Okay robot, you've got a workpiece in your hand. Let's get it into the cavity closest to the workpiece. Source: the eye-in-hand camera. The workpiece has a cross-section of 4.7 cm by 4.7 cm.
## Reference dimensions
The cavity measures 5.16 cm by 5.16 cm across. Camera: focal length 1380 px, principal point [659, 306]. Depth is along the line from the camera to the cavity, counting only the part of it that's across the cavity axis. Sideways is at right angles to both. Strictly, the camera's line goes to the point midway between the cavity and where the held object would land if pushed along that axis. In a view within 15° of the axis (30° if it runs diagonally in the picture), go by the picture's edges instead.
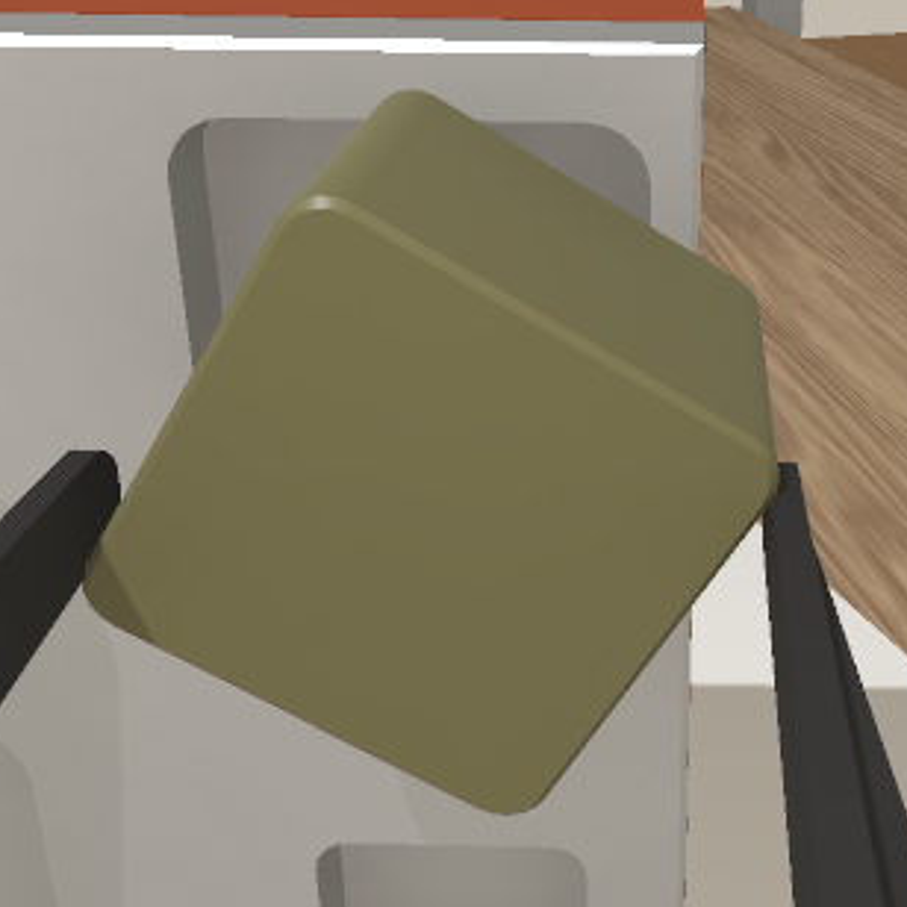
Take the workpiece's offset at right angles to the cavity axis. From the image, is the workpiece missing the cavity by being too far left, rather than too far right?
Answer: No

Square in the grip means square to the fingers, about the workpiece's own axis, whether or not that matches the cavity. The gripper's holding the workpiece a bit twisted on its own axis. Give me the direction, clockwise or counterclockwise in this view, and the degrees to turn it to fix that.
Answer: Counterclockwise, 32°

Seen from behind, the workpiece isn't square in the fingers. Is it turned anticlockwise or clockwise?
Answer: clockwise

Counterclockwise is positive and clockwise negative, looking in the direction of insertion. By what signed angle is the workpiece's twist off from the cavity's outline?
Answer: -32°

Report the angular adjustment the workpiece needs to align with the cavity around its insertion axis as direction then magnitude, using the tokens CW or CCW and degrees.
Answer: CCW 32

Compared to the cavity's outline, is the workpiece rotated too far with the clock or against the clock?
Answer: with
